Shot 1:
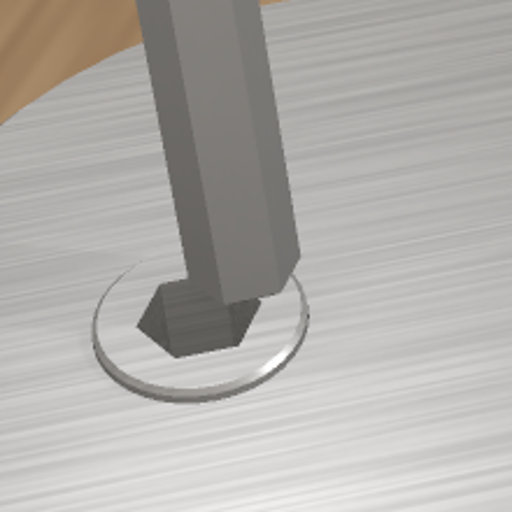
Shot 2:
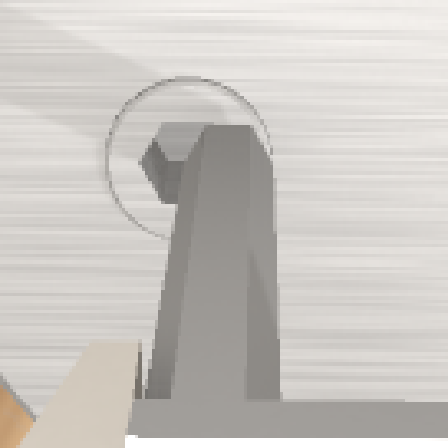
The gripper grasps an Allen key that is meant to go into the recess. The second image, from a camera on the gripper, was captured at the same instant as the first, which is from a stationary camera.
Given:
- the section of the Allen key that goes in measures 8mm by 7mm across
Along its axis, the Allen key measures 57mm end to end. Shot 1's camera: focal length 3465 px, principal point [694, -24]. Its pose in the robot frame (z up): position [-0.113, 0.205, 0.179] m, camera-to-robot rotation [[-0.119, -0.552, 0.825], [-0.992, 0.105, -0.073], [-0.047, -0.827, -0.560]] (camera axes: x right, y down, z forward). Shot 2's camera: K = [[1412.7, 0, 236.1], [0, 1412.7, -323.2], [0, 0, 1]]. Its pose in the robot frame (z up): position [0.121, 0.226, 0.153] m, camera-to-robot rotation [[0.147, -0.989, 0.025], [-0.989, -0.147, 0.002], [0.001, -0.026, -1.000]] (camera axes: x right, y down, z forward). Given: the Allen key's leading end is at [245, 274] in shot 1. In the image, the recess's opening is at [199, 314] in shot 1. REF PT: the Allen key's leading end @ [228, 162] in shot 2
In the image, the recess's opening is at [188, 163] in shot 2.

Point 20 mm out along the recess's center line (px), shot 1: [165, 101]
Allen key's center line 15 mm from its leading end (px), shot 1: [215, 103]
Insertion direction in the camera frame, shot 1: [0.02, 0.77, 0.63]
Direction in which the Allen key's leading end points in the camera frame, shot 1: [0.06, 0.82, 0.57]
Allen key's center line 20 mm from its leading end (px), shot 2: [222, 247]
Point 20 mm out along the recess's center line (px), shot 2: [179, 270]
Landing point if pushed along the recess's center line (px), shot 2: [228, 153]
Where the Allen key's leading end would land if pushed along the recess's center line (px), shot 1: [248, 294]

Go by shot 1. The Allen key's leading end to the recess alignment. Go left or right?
Left

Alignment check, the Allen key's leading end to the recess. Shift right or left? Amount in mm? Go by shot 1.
4 mm left

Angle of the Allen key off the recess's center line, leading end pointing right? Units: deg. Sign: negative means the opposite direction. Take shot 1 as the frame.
1

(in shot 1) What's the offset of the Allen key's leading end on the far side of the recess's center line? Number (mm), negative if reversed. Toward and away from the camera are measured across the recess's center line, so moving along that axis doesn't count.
1

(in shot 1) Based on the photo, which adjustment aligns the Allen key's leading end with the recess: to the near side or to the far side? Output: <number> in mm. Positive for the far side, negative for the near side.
-1

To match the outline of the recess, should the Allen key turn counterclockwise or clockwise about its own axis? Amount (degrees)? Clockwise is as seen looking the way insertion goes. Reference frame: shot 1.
1° clockwise

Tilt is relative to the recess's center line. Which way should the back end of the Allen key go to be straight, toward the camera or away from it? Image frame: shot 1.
Toward the camera, by 5°.

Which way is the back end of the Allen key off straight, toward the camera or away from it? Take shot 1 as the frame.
Away from the camera, by 5°.

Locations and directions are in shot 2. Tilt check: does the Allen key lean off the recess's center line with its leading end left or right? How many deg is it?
1° right

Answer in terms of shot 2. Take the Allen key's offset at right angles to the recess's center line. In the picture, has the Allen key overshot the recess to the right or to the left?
It has overshot to the right.
